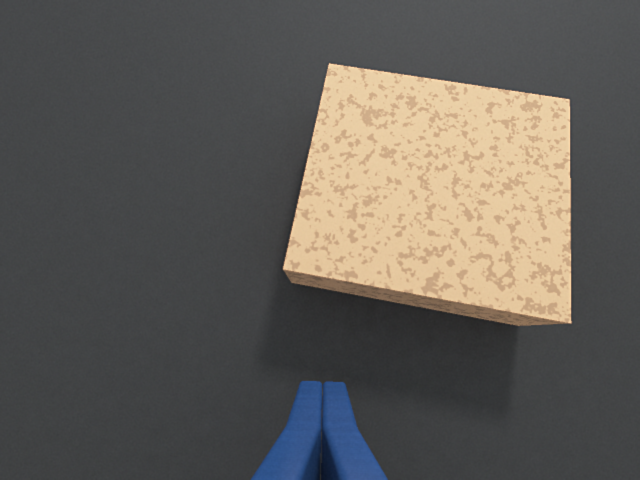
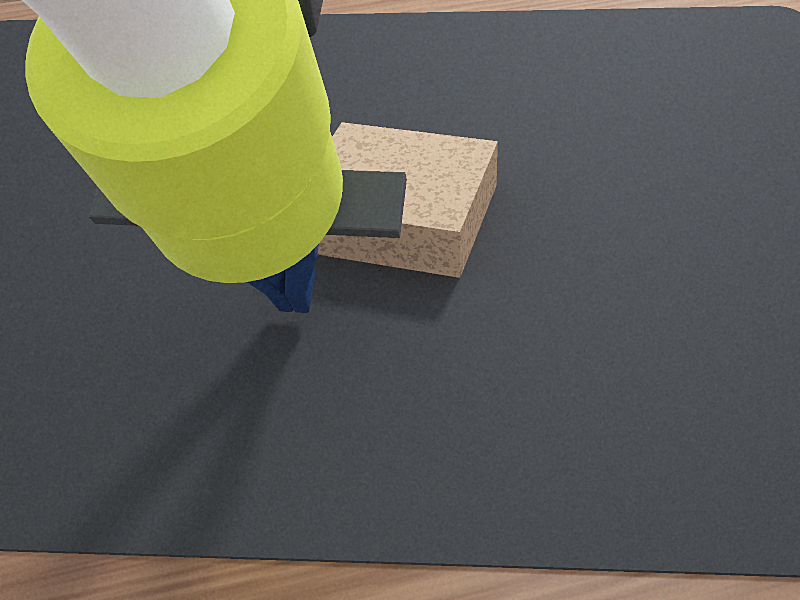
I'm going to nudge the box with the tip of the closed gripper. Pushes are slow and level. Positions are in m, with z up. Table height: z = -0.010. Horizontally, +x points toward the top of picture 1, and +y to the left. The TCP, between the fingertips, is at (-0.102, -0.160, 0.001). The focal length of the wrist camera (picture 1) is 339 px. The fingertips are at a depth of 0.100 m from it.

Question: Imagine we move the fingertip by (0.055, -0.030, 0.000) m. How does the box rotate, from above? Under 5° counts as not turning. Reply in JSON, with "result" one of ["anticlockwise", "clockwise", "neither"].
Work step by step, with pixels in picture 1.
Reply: The push goes from (322, 412) to (409, 234).
In picture 1, it goes mostly up.
The center of mass is at (424, 195).
The push's line passes through the center of mass.
Pushing up, through the center of mass, slides it with almost no turn.
Answer: {"result": "neither"}
